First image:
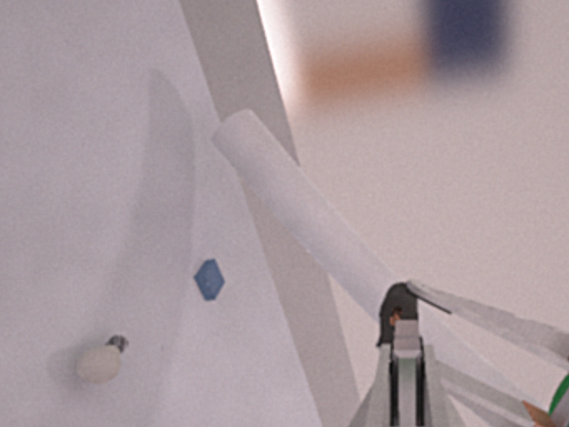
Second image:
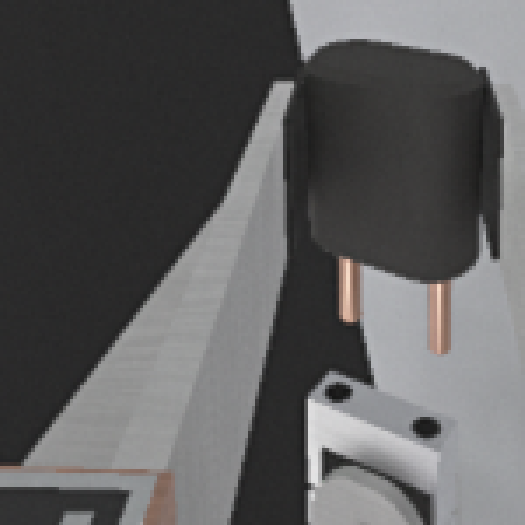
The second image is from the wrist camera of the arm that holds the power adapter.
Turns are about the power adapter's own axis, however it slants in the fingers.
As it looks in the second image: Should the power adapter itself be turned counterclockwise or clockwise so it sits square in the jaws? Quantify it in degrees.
28° counterclockwise

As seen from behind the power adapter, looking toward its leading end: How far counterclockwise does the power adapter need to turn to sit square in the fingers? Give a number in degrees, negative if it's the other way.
28

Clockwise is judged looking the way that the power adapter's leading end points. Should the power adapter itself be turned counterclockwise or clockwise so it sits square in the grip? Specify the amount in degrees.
28° counterclockwise

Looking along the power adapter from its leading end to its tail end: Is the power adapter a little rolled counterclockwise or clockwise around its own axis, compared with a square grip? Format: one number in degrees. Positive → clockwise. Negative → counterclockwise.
-28
